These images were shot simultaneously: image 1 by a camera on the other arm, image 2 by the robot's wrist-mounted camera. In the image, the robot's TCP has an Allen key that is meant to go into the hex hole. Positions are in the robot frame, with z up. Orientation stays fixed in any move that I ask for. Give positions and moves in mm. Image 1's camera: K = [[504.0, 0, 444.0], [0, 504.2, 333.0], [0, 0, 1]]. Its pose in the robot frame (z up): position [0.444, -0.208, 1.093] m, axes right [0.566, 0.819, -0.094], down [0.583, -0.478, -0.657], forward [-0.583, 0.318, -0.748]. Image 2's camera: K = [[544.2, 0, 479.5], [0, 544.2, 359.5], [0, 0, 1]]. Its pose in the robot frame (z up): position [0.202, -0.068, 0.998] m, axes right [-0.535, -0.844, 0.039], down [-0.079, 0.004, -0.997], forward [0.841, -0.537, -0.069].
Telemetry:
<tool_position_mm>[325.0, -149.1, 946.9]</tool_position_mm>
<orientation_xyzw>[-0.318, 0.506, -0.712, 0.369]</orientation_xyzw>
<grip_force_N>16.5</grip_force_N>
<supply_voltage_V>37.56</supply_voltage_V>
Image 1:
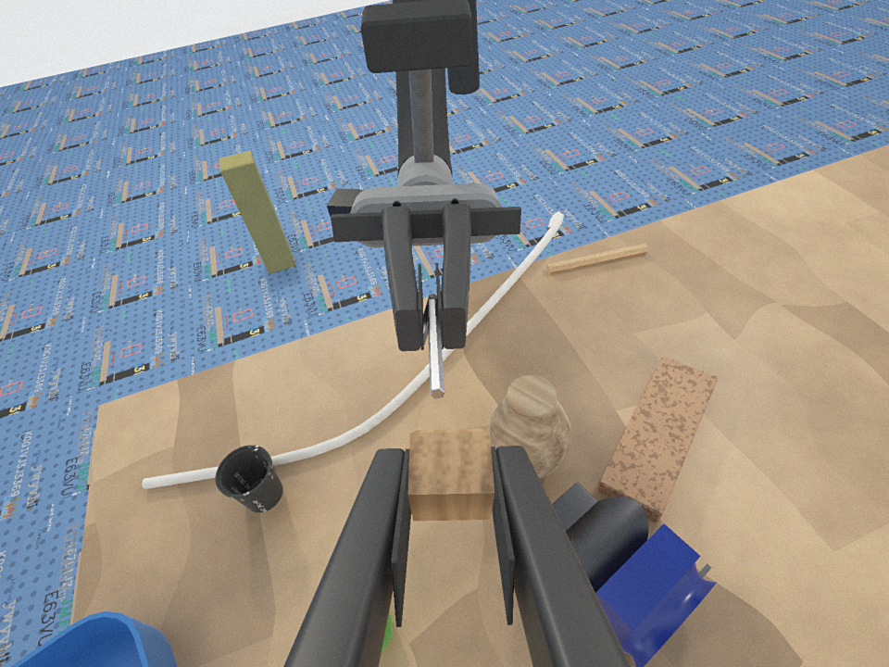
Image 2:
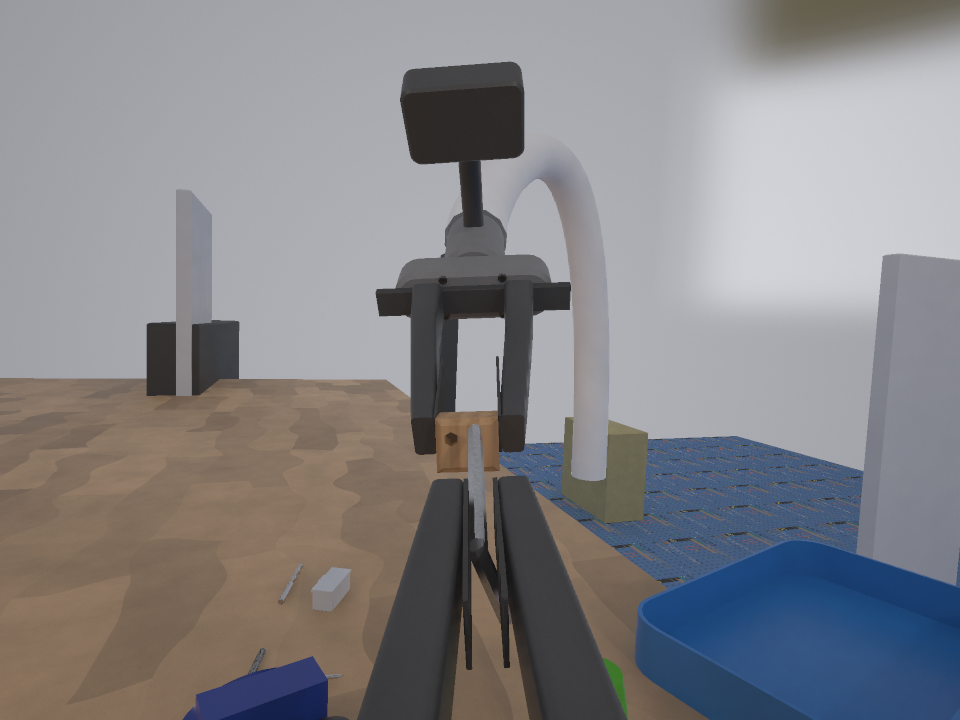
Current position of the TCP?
[325.0, -149.1, 946.9]
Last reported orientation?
[-0.318, 0.506, -0.712, 0.369]
